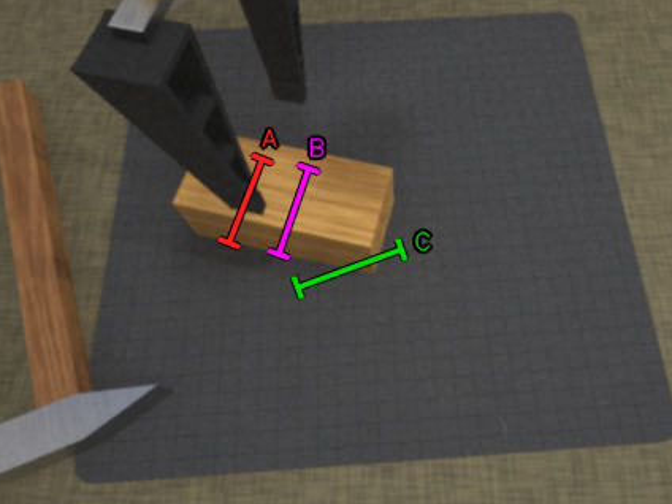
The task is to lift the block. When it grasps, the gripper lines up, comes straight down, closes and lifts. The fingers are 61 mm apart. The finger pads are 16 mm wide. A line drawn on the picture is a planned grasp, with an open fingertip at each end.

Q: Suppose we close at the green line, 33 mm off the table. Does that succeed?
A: No
